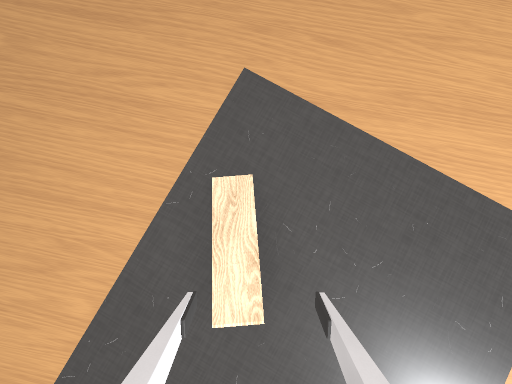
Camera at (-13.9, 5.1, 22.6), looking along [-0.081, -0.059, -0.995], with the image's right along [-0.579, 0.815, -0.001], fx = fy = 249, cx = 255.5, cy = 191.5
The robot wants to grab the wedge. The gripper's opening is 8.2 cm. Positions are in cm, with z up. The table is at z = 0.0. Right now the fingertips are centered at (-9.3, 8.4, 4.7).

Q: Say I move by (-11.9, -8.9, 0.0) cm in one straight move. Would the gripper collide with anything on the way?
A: No.

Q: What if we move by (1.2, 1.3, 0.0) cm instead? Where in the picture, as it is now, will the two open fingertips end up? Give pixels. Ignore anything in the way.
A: (202, 325) and (321, 325)

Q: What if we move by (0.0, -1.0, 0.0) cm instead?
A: (185, 290) and (303, 290)

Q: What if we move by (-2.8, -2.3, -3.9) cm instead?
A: (206, 240) and (301, 241)

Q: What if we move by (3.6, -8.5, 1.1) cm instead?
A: (57, 273) and (181, 273)
